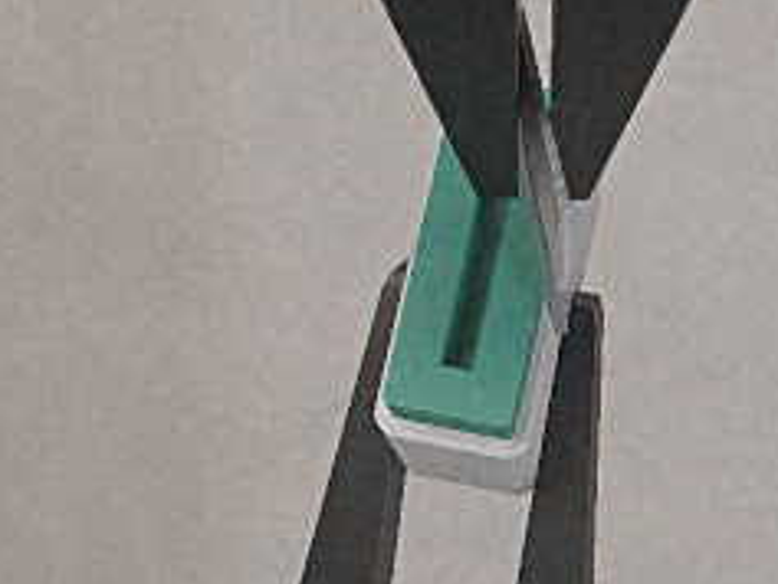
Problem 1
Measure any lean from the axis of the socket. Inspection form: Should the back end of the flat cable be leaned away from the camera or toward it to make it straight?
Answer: The back end should be leaned 2° toward the camera.
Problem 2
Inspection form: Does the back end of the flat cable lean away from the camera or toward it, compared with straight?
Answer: The back end leans 2° away from the camera.
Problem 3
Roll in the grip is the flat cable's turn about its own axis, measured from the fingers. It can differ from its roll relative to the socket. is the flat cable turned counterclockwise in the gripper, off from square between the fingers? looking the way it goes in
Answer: yes
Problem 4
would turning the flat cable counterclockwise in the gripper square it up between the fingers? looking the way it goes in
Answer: no
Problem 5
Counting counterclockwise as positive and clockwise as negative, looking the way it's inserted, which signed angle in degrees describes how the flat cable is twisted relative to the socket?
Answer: 25°
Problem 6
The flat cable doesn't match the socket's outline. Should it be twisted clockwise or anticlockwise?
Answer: clockwise
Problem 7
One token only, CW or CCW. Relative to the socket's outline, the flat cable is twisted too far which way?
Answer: CCW
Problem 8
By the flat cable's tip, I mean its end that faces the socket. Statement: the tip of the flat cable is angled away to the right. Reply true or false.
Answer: false
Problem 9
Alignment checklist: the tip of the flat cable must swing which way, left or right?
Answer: right
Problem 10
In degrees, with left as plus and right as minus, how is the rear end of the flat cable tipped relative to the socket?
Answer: -3°
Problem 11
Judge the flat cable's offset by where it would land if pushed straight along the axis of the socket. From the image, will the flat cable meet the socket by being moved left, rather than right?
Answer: Yes
